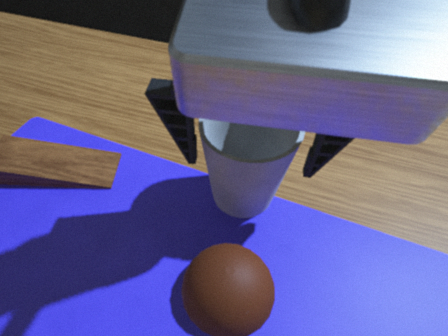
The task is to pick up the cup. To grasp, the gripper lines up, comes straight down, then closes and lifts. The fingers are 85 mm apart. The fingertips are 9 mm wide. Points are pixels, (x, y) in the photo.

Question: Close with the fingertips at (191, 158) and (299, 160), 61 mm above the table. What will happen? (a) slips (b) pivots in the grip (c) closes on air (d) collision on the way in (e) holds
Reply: e
